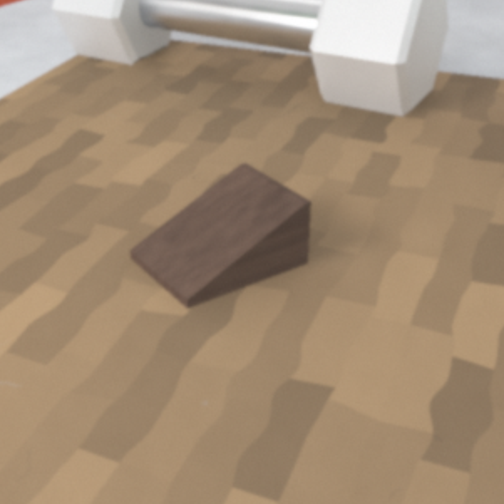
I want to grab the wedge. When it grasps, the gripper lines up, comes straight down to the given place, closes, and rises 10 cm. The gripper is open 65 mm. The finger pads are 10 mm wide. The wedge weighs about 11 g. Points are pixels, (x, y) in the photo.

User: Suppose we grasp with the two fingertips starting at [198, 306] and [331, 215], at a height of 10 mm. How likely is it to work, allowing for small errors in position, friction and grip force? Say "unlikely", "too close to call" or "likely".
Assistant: unlikely
